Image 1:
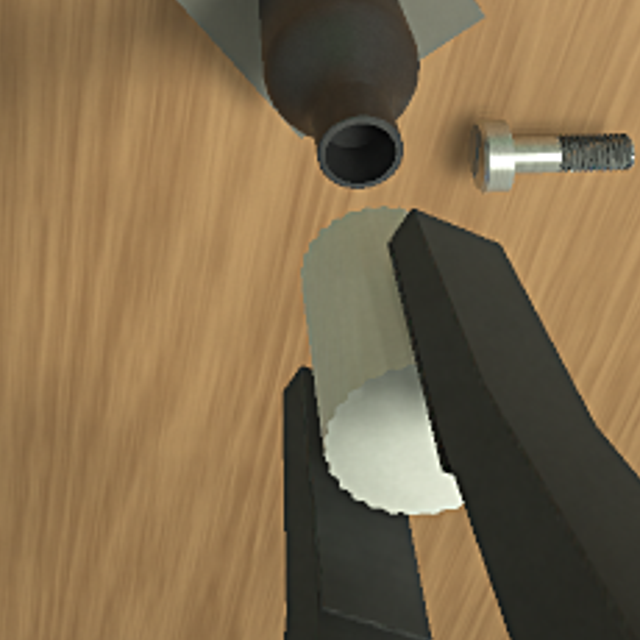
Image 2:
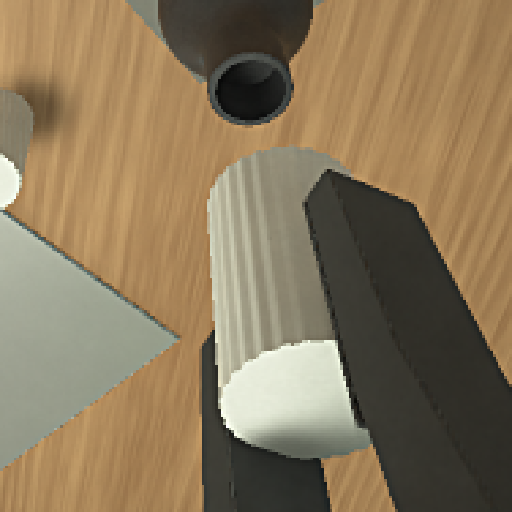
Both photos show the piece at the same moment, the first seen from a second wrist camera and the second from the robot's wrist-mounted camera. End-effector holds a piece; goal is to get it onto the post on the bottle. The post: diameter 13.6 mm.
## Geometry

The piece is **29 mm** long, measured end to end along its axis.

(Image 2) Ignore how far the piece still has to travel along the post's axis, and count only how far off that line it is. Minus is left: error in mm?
1.4 mm
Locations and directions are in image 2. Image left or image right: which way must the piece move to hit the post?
Image left
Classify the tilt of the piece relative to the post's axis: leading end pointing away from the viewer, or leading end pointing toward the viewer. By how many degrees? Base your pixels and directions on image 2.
5 degrees toward
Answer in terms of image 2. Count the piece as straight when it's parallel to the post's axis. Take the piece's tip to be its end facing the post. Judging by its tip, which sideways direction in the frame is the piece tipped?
Right
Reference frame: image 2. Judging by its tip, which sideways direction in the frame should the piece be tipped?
Left
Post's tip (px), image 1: [360, 154]
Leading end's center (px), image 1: [377, 272]
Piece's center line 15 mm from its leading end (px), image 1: [397, 348]
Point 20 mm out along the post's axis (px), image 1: [378, 232]
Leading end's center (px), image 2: [283, 204]
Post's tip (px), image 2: [250, 91]
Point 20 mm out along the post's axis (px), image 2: [265, 165]
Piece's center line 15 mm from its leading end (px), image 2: [298, 294]
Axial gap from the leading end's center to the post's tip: 28.5 mm
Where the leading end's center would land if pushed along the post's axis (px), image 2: [259, 91]
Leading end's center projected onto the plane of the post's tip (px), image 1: [351, 153]
